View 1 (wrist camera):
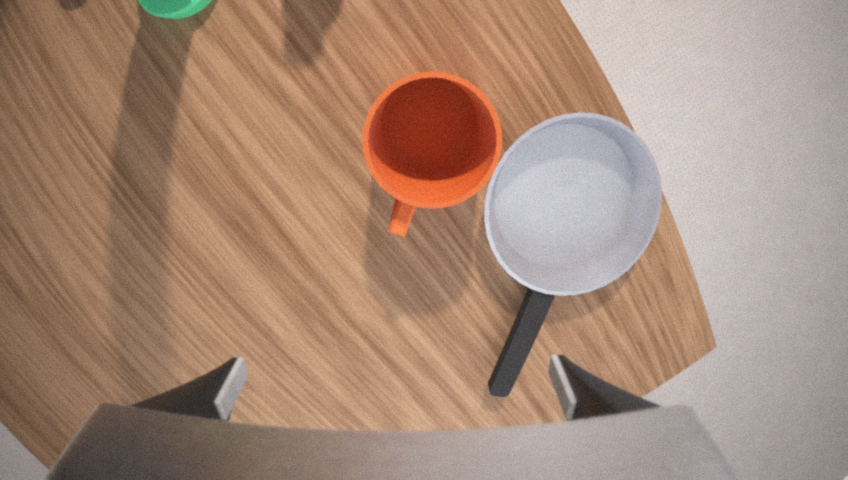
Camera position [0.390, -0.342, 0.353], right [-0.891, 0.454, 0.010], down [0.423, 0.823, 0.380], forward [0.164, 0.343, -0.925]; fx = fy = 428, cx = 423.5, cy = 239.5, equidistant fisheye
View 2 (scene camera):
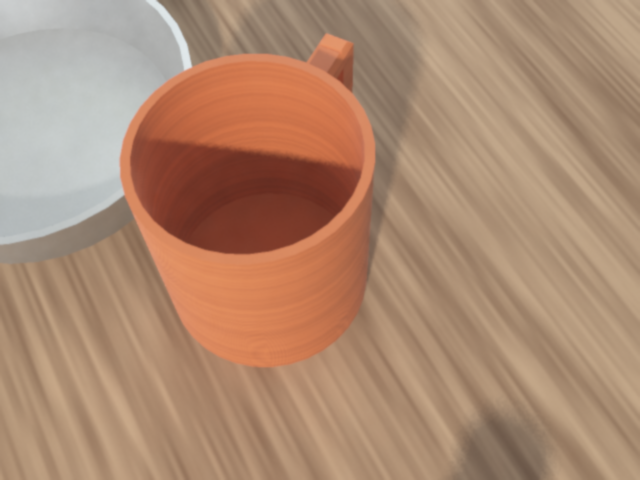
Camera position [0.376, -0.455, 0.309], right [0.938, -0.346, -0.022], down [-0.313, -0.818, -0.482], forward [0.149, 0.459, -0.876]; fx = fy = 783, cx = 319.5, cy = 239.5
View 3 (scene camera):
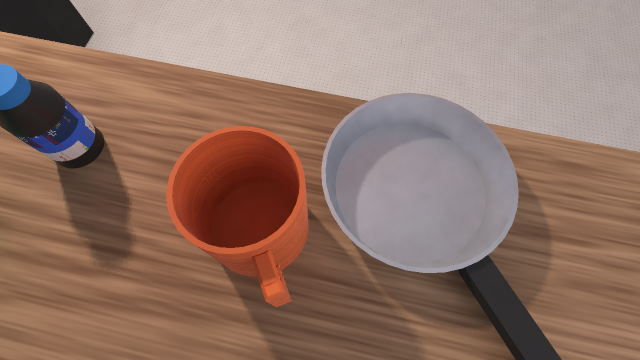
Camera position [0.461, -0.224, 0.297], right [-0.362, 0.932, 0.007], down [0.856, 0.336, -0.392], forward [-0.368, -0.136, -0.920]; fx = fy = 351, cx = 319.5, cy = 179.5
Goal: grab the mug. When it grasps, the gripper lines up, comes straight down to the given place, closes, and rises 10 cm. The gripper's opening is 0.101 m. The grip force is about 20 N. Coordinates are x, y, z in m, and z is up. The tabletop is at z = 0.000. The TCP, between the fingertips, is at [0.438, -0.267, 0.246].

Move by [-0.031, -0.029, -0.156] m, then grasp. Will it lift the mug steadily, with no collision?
Yes.
